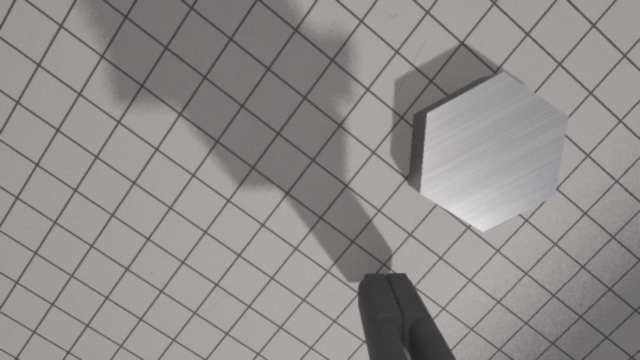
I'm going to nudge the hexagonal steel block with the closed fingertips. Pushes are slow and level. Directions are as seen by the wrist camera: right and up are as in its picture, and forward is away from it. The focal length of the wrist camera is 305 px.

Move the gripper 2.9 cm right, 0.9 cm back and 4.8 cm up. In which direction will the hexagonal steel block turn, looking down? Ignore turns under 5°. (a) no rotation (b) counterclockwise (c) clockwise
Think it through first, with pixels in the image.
The push goes from (384, 293) to (459, 186).
In the image, it goes mostly up.
The center of mass is at (481, 153). Projected to the push's height, it's at (485, 154).
The push's line passes through the center of mass.
Pushing up, through the center of mass, slides it with almost no turn.
Answer: a

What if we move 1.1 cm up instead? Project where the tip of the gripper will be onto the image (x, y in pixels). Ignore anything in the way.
(384, 269)

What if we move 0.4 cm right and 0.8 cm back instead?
(398, 301)
